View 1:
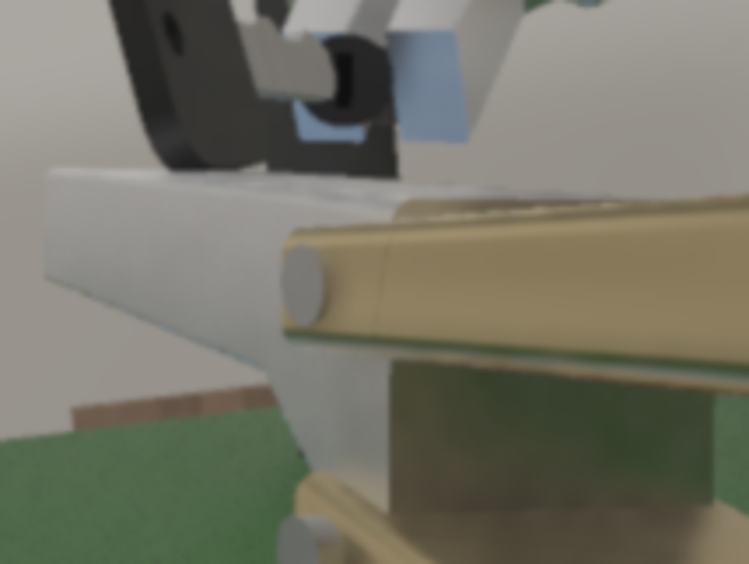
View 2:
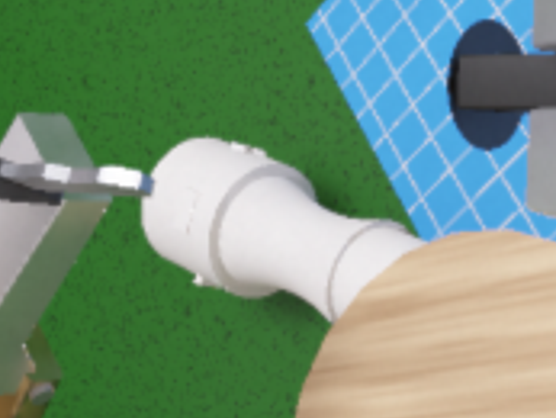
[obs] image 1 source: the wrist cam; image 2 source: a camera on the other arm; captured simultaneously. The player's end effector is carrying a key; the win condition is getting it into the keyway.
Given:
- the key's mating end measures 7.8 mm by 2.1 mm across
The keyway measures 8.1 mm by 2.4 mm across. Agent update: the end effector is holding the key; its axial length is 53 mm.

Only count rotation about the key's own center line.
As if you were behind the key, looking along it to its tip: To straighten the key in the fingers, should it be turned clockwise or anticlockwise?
Clockwise
